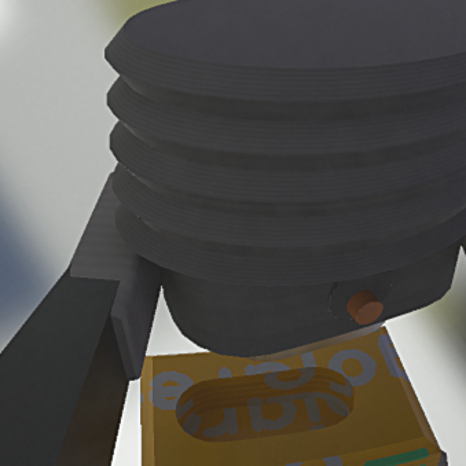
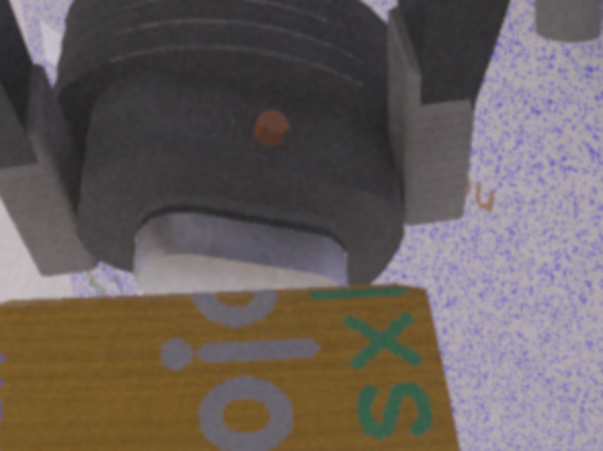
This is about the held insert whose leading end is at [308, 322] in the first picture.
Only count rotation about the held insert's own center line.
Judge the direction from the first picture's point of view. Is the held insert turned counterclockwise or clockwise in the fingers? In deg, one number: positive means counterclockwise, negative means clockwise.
22.6
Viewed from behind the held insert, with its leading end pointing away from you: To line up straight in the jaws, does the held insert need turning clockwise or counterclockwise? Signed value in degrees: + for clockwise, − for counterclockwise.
22.6
